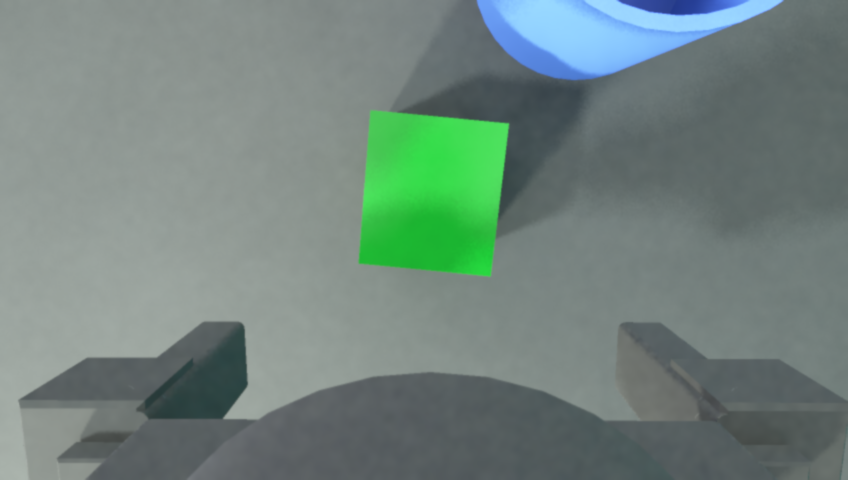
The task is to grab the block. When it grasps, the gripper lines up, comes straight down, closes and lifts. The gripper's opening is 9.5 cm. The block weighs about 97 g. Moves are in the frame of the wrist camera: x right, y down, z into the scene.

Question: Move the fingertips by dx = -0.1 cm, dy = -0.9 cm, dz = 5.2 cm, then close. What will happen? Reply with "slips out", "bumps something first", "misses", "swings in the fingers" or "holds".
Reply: misses
